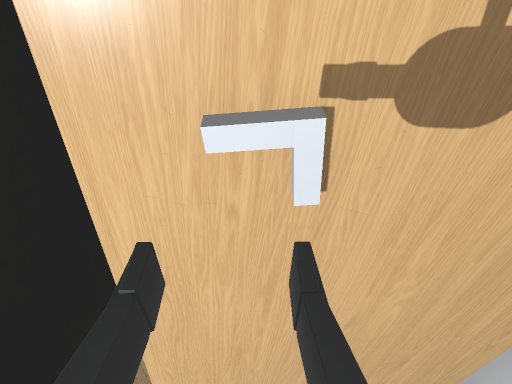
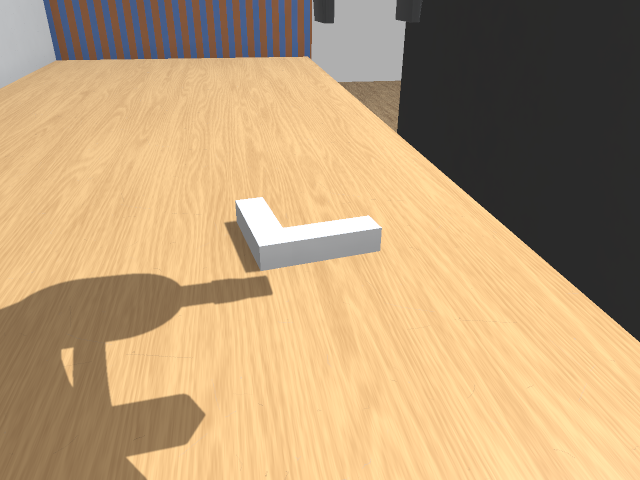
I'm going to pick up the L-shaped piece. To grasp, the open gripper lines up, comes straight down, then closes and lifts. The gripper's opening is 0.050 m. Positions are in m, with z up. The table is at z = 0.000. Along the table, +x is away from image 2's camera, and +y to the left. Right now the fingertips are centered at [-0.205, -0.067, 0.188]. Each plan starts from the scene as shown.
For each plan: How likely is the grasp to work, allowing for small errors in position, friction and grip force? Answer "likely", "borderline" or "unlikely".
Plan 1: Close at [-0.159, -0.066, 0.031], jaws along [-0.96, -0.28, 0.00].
unlikely
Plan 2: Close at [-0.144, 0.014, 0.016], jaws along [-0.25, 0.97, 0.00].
likely
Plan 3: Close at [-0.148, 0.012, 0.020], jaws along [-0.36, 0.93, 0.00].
borderline
